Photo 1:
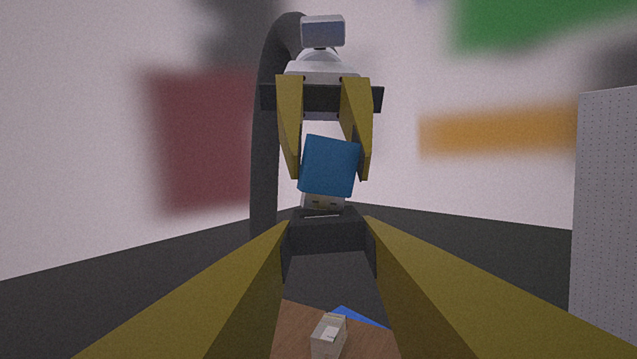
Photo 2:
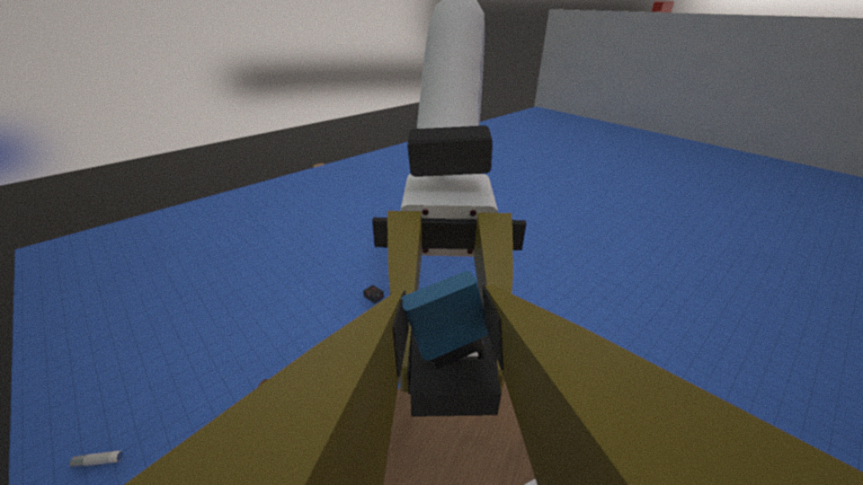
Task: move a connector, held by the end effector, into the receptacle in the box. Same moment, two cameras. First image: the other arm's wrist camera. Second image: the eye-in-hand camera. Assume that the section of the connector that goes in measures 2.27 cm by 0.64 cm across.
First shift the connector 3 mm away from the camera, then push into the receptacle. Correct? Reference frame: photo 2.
No. Swing the connector's rear end 14° right, pivoting on its tip. Turn it 16° clockwise, as seen from its rear end. Then make that move, and push it straight in.

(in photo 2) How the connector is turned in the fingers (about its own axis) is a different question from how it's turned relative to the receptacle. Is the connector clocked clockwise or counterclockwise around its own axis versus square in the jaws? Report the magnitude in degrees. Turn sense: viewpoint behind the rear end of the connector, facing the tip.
counterclockwise, 16°

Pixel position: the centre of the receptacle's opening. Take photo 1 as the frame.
(321, 215)

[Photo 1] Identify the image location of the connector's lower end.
(321, 208)

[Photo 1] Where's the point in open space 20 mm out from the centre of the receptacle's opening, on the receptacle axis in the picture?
(319, 177)

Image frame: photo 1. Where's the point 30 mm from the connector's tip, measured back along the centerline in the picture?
(331, 152)

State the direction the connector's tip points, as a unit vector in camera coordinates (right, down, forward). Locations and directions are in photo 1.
[-0.18, 0.98, 0.11]

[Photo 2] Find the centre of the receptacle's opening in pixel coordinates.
(457, 353)

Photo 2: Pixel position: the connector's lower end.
(458, 353)

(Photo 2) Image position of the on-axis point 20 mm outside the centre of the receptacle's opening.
(459, 320)

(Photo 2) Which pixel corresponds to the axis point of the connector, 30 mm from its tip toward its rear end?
(442, 303)

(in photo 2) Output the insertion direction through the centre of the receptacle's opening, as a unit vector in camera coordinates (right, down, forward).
[-0.01, 0.83, 0.55]

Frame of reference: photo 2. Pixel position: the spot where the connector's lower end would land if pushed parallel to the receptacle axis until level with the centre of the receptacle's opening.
(457, 358)

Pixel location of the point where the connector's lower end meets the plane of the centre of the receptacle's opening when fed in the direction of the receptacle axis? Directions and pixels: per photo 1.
(321, 213)
